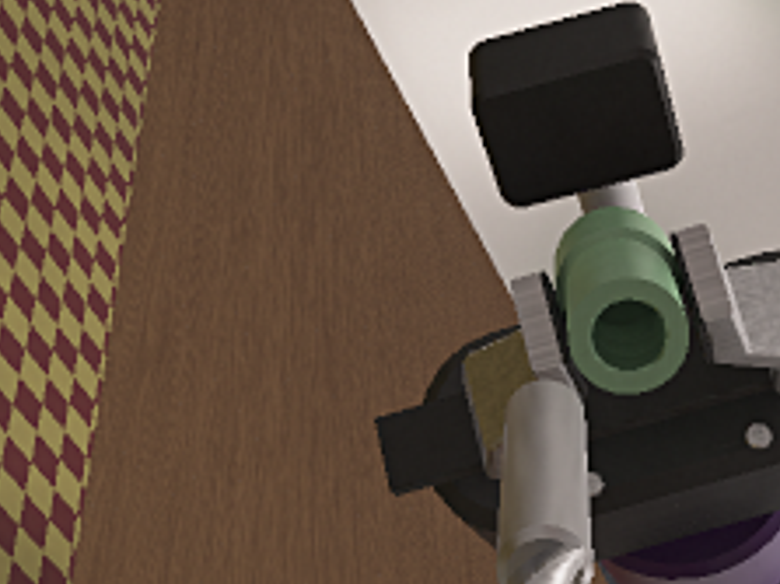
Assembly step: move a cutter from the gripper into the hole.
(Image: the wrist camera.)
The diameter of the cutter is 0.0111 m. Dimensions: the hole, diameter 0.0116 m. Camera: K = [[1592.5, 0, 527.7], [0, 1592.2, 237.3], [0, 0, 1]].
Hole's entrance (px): (628, 336)
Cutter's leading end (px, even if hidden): (544, 413)
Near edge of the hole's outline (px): (624, 300)
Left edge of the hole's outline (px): (591, 340)
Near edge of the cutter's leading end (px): (541, 384)
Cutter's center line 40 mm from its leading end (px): (544, 552)
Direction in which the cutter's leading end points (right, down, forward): [0.01, -0.30, 0.95]
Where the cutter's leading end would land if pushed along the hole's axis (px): (543, 356)
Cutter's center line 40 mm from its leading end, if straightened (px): (548, 530)

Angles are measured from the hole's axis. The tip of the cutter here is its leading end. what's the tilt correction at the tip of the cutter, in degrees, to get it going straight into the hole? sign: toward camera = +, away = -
-4°

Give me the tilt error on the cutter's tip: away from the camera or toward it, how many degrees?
Toward the camera, 4°

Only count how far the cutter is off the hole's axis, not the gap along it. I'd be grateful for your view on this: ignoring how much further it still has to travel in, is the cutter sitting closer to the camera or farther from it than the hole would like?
farther

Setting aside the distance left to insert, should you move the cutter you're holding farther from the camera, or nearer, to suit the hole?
Nearer

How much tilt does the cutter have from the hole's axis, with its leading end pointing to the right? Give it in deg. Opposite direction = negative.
1
